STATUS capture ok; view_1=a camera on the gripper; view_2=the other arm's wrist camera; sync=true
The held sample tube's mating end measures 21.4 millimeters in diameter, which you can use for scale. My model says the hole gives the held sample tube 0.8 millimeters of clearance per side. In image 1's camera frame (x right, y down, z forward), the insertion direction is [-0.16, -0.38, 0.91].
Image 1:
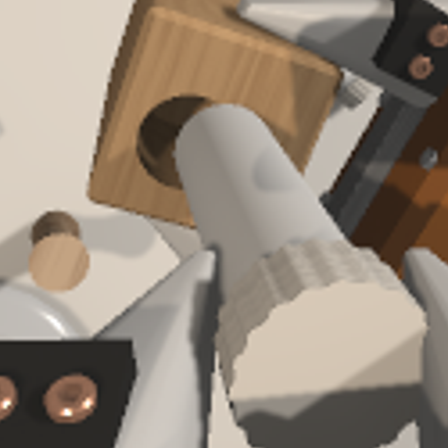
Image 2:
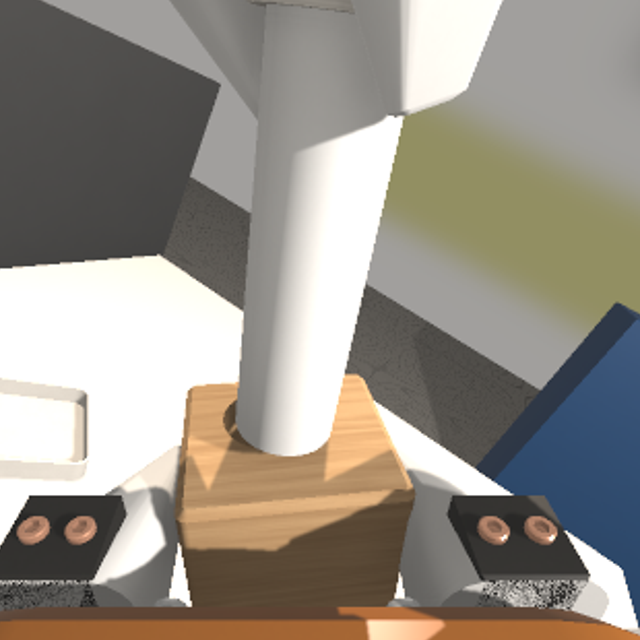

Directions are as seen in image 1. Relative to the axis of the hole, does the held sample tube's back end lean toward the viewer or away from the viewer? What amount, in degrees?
Toward, 4 deg
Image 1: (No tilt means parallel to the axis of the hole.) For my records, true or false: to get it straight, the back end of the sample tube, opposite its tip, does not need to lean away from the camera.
False
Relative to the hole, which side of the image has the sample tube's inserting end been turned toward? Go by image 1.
Left
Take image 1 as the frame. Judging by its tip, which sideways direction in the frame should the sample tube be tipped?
Right
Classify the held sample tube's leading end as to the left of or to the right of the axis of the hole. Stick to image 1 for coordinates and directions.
Right
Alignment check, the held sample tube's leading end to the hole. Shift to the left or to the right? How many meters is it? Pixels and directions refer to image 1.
Left, 0.0073 m
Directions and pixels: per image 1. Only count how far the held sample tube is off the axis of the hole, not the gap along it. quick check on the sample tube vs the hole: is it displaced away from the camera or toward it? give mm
away from the camera, 1.0 mm
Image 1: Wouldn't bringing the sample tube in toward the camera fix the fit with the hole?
Yes
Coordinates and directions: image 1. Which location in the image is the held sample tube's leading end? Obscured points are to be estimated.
[223, 150]
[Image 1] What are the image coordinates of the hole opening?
[189, 143]
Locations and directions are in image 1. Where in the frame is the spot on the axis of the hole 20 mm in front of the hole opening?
[191, 183]
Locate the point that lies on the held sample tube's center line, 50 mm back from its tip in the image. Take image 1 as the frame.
[272, 249]
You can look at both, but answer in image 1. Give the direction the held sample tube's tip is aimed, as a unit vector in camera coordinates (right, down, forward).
[-0.26, -0.30, 0.92]
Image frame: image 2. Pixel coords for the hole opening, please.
[271, 416]
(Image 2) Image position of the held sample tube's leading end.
[283, 424]
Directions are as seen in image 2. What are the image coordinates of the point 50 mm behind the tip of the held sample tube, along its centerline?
[317, 199]
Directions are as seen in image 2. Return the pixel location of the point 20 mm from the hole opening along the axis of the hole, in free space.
[269, 344]
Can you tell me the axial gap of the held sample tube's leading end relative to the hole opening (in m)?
0.0032 m
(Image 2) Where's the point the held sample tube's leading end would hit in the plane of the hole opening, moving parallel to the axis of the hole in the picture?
[283, 435]
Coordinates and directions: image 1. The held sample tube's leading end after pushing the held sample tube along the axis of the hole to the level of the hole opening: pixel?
[222, 144]
